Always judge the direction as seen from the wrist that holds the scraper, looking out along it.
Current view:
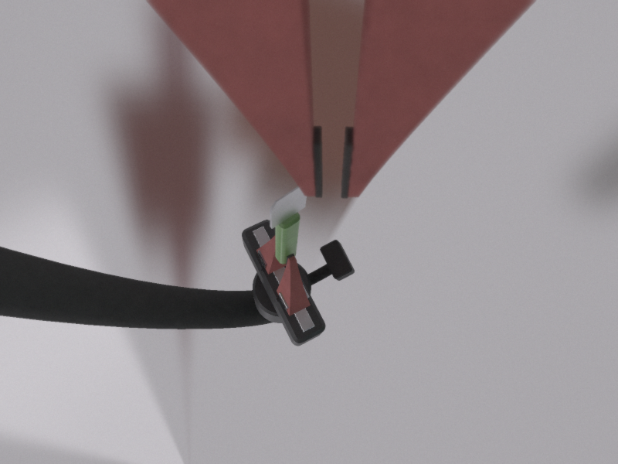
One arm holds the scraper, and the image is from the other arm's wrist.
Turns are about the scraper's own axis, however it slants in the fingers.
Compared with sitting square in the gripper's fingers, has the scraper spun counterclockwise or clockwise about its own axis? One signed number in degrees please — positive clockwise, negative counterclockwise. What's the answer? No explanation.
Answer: 9
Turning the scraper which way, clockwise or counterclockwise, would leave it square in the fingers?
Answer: counterclockwise
